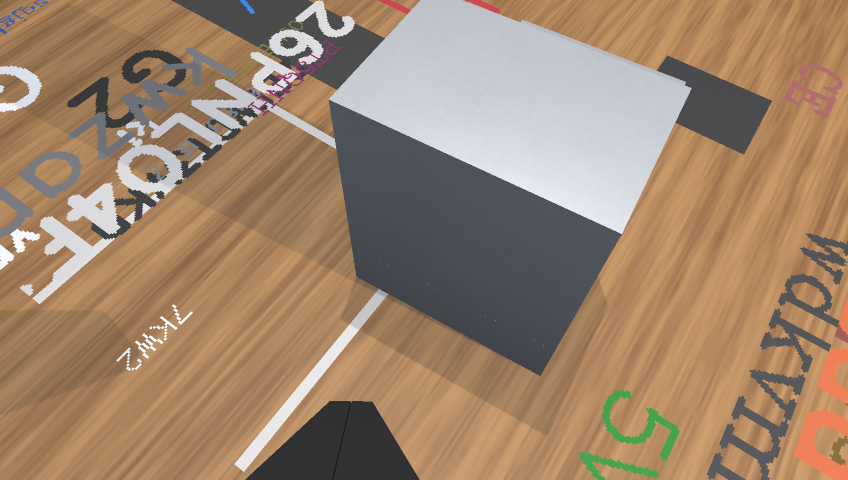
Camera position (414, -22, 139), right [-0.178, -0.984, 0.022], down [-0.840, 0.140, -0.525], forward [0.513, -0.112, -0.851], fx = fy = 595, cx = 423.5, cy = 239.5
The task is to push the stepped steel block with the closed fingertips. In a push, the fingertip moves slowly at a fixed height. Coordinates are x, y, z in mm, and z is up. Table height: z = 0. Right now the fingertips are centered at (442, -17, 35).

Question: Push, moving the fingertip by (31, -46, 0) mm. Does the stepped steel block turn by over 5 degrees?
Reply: Yes

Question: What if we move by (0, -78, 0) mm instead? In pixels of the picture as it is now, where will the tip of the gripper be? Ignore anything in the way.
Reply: (765, 349)

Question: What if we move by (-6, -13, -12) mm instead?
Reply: (430, 457)

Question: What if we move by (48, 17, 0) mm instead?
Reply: (243, 211)

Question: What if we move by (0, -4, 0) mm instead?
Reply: (375, 418)

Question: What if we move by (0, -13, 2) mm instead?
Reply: (424, 406)
